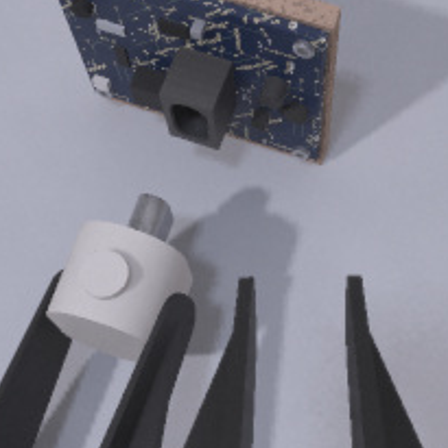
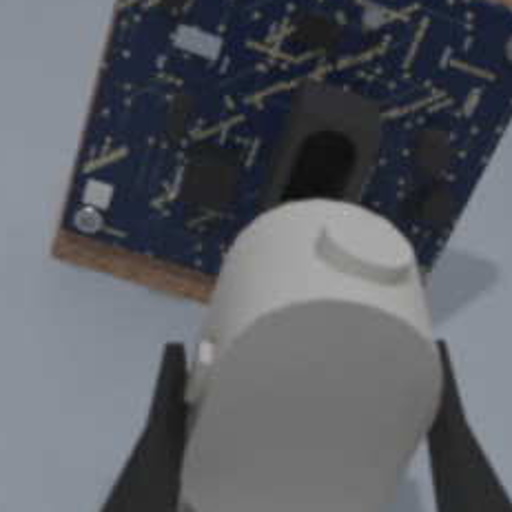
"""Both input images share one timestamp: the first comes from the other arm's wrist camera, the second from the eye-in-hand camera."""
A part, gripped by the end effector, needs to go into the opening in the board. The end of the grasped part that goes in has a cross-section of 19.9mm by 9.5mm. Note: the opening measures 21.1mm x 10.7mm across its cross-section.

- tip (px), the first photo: (157, 207)
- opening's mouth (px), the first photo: (190, 123)
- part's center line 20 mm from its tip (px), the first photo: (134, 267)
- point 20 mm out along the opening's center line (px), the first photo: (166, 181)
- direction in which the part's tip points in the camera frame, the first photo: [0.30, -0.92, 0.27]
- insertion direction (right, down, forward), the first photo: [0.32, -0.91, 0.26]
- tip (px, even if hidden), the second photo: (299, 277)
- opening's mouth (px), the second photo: (317, 182)
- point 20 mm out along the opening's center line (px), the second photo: (319, 231)
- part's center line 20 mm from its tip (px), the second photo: (303, 343)
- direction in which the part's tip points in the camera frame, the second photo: [-0.02, -0.59, 0.81]
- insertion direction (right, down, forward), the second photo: [0.01, -0.59, 0.81]
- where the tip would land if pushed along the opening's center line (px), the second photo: (299, 208)
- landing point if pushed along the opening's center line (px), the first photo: (188, 131)
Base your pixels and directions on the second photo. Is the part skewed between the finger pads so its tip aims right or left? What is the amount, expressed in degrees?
1 degree left
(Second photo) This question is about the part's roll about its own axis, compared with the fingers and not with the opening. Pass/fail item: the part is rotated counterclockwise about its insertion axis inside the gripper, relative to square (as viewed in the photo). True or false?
False
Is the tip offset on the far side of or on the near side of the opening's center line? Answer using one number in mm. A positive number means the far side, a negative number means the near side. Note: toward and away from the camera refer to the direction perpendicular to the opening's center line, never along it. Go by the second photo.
+5.6
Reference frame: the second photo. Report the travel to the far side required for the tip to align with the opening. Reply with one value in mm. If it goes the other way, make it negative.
-5.6
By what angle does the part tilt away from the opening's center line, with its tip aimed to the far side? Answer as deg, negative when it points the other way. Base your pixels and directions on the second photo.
-1
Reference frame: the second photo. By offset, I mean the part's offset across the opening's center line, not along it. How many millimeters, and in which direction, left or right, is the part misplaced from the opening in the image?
3.7 mm, left
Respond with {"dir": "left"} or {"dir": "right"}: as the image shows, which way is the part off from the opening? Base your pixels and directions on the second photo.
{"dir": "left"}
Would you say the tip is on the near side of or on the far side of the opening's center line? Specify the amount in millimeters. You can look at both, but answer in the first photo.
6.7 mm to the far side
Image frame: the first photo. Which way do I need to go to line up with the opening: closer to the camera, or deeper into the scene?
Closer to the camera.
